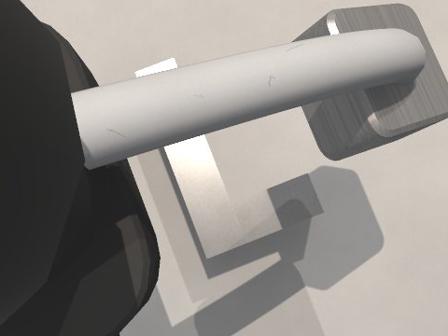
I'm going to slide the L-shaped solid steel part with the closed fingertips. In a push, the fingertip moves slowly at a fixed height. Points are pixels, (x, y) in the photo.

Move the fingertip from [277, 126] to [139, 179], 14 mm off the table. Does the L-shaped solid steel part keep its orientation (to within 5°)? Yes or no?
No
